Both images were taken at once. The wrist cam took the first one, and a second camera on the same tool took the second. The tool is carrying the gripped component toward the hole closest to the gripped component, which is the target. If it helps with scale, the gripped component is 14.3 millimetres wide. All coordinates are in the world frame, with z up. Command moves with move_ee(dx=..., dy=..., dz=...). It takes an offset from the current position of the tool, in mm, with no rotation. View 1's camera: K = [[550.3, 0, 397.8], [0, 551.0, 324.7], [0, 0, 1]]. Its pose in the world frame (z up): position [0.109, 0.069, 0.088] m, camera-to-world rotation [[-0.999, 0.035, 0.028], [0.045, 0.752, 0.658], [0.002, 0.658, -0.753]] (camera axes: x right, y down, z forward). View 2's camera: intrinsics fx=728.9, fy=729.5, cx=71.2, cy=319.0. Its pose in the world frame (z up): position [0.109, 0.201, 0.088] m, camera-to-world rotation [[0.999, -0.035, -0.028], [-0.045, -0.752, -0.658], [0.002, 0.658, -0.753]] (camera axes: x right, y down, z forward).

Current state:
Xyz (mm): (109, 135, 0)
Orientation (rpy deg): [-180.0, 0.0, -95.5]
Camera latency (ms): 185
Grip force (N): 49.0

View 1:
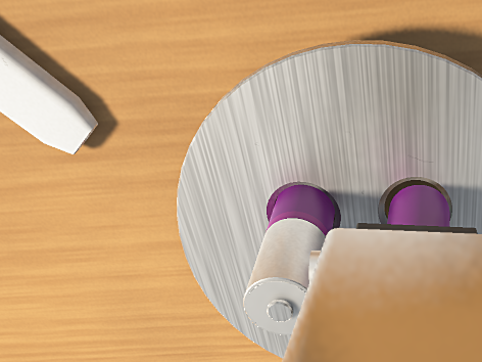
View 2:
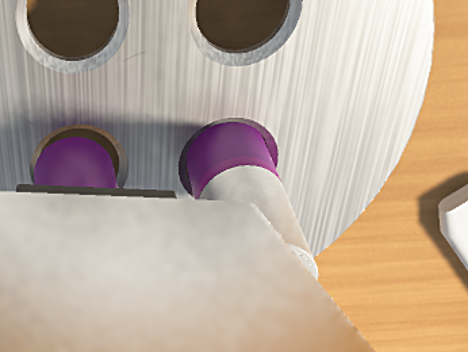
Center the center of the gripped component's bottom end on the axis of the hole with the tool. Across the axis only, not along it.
move_ee(dx=1, dy=0, dz=0)
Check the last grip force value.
49.0 N
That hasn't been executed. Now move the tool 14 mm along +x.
move_ee(dx=14, dy=0, dz=0)
